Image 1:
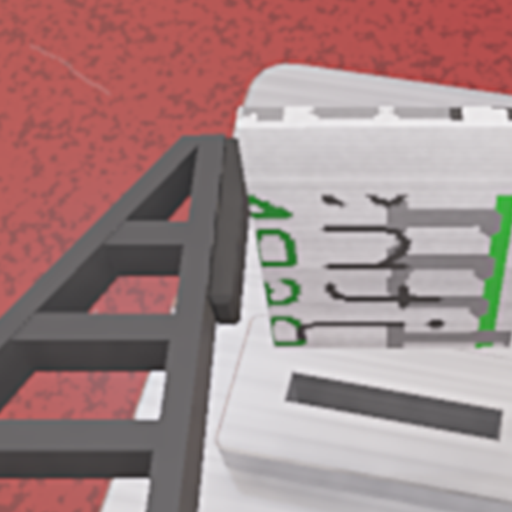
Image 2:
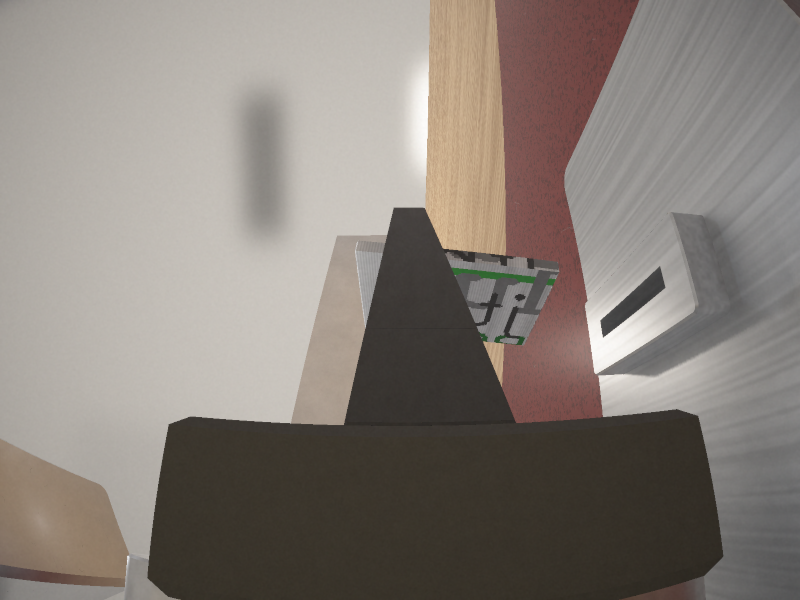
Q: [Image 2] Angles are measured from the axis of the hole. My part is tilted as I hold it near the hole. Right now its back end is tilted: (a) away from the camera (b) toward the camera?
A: a

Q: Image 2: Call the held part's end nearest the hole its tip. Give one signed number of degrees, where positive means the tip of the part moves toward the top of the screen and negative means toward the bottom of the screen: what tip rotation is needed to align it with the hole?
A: 6.0
